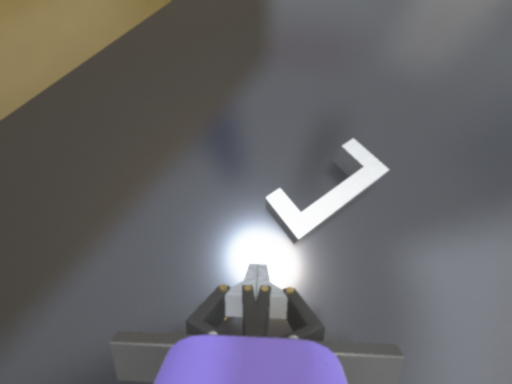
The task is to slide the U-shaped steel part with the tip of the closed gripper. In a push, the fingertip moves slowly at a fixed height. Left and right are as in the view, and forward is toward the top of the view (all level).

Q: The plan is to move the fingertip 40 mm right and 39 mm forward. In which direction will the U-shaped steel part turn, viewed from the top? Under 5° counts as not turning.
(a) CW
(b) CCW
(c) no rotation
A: c

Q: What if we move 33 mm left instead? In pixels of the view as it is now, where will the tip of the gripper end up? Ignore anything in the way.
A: (214, 272)

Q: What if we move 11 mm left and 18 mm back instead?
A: (242, 298)
